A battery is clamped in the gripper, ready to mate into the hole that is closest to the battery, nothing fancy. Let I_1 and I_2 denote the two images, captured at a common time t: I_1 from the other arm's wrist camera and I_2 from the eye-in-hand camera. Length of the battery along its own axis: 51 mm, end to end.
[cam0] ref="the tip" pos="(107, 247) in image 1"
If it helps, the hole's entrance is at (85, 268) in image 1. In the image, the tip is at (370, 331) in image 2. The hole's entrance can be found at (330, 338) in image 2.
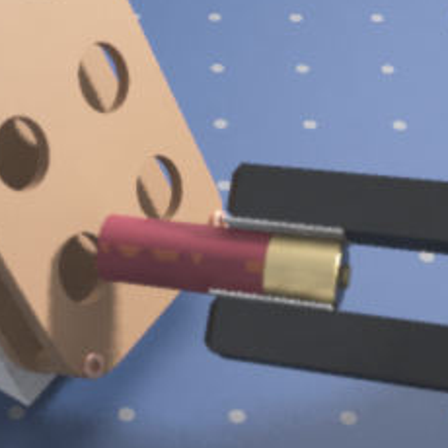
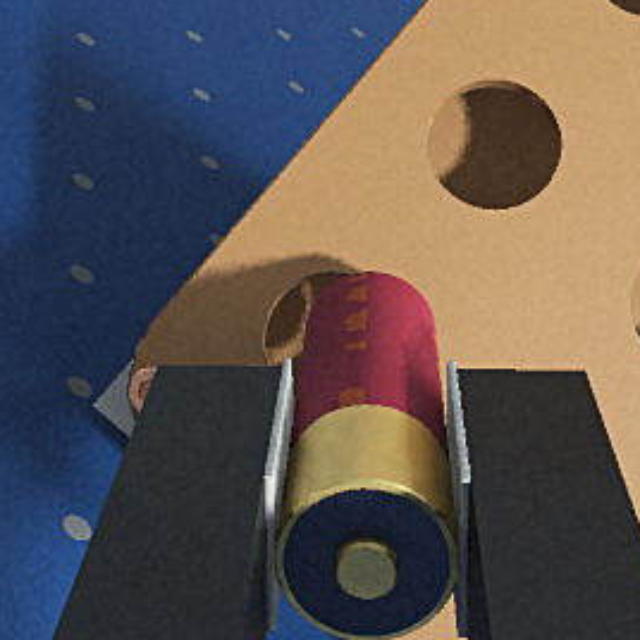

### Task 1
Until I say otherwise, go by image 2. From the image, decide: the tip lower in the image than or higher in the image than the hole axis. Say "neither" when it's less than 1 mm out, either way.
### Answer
neither

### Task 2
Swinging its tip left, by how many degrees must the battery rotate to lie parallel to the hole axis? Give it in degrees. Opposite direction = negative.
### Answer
1

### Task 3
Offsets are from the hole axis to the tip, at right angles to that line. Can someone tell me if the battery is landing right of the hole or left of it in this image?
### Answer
It's landing right of it.

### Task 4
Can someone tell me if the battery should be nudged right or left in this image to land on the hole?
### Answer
It should be nudged left.

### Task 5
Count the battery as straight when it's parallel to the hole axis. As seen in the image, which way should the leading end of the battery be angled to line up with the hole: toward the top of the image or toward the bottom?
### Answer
bottom

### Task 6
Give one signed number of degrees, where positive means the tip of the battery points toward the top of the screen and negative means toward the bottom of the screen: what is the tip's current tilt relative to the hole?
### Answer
26
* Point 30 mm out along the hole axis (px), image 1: (189, 270)
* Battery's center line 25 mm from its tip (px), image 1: (220, 261)
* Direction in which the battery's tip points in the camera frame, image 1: [-0.93, -0.13, 0.35]
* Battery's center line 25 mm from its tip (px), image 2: (368, 427)
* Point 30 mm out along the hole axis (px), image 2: (324, 313)
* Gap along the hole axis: 6.1 mm
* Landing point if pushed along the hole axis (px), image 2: (370, 335)
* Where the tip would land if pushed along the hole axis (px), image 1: (87, 247)

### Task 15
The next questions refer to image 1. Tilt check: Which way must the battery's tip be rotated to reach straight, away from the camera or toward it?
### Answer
The tip must be rotated 25° away from the camera.
